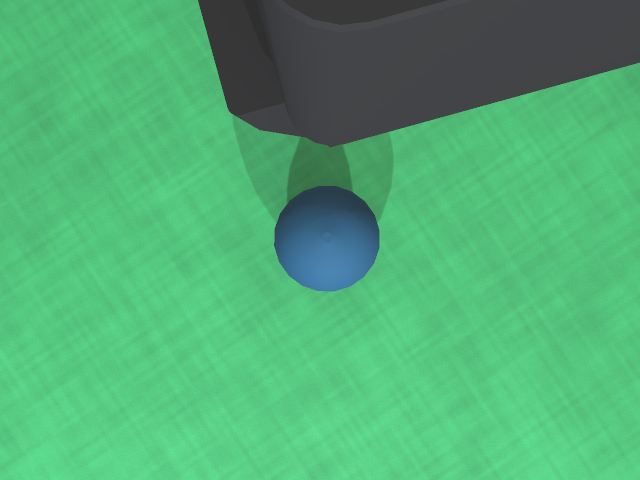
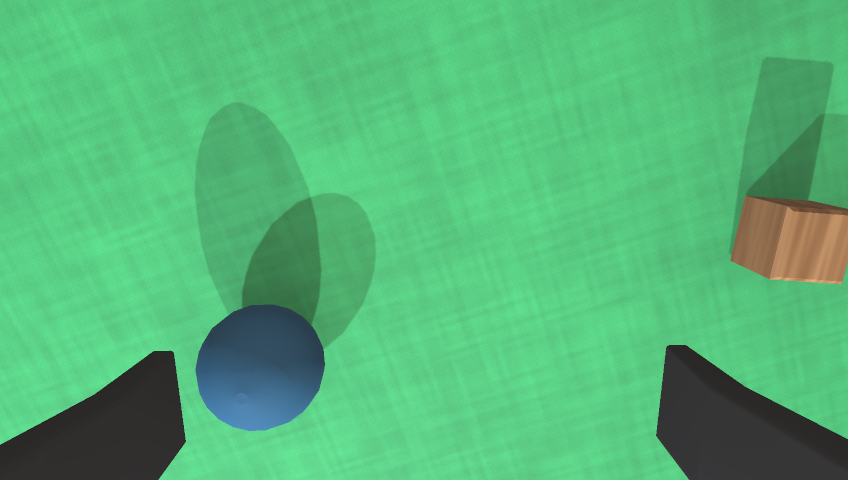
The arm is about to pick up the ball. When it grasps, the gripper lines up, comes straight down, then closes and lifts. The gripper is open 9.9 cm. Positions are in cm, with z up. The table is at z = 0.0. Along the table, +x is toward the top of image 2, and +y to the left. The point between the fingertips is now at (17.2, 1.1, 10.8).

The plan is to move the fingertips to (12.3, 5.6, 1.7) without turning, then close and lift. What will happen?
It's held firmly, and lifts cleanly.

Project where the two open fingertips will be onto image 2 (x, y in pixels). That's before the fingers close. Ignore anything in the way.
(184, 385) and (431, 382)

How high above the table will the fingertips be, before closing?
1.7 cm
